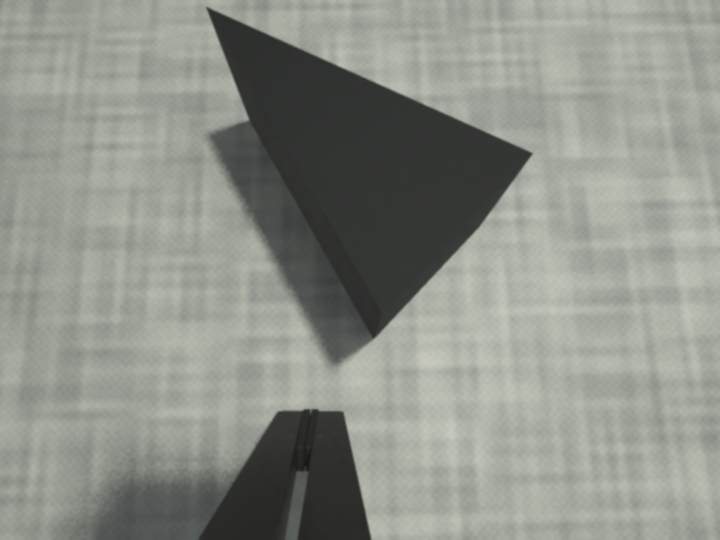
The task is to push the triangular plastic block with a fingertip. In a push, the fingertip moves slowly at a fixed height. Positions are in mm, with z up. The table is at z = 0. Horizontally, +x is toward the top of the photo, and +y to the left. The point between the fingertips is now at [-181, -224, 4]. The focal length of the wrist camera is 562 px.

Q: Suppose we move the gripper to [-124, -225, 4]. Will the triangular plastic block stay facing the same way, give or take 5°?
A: No.

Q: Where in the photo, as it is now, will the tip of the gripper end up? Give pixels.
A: [320, 184]

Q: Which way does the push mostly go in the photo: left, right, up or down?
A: up

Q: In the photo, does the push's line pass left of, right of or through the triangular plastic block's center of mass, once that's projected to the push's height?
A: Left of it

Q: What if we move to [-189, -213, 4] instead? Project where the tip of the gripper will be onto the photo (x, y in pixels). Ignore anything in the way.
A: [264, 456]

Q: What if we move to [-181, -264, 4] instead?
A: [487, 419]
